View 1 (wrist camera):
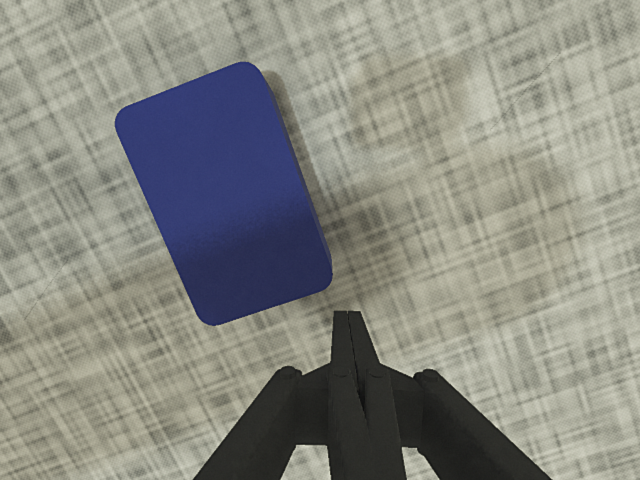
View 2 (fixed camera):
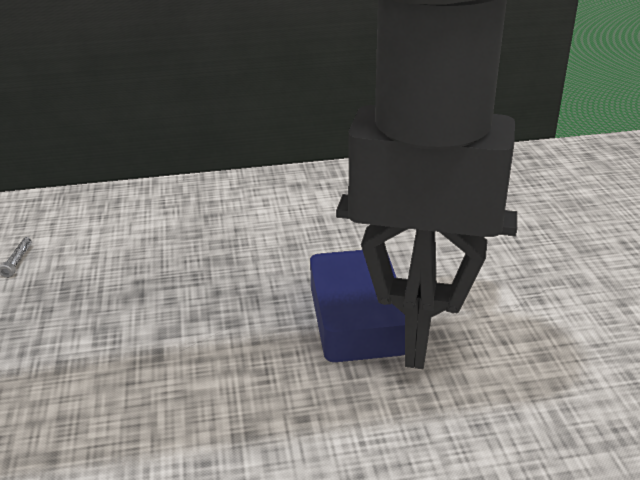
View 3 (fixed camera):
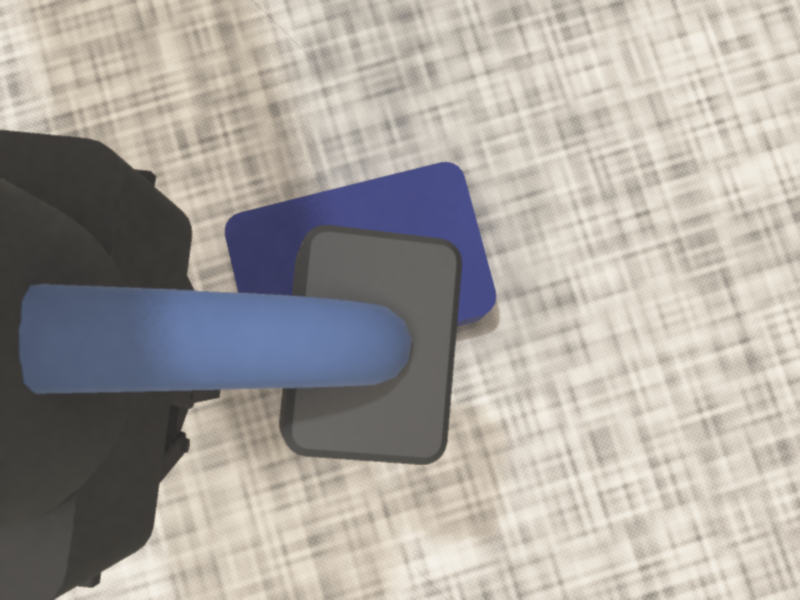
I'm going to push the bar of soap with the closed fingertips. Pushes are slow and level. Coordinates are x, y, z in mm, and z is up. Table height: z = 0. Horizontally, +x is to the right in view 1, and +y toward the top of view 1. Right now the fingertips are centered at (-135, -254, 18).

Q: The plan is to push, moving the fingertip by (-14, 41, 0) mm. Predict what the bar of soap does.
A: It slides, and turns counterclockwise by about 15° (seen from above).

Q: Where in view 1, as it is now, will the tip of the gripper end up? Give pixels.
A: (315, 238)

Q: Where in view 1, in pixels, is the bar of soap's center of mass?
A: (236, 200)
